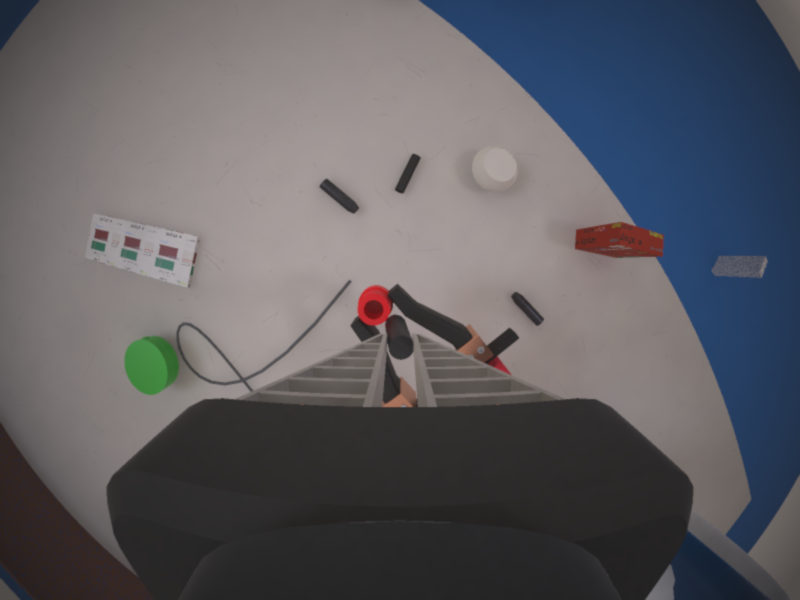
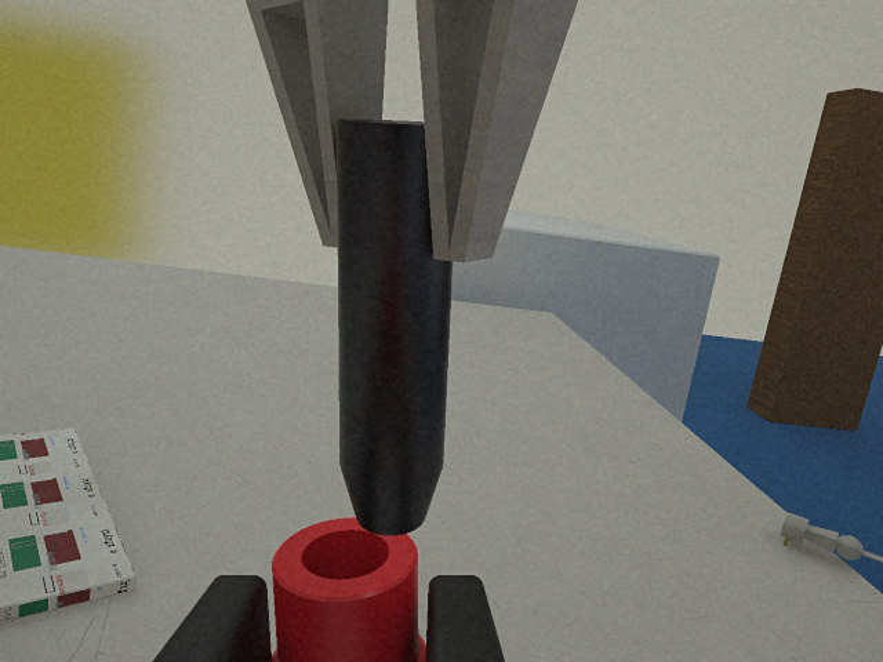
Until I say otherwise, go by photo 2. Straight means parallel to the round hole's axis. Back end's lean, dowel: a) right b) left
a
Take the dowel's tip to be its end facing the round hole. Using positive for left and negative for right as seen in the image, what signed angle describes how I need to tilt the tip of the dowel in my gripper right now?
-2°
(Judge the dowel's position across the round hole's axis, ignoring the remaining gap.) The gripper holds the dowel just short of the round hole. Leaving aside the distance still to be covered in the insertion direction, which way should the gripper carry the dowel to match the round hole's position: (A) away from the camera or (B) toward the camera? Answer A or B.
A
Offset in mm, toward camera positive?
11.9 mm
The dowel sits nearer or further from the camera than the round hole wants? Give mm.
Nearer, 11.9 mm.
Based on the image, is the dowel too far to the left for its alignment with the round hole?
No
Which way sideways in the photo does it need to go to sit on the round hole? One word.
left
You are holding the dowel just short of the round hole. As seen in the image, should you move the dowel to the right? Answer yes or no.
No
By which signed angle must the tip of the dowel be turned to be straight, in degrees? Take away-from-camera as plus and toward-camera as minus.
-5°
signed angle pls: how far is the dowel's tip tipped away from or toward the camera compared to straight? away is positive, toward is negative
+5°
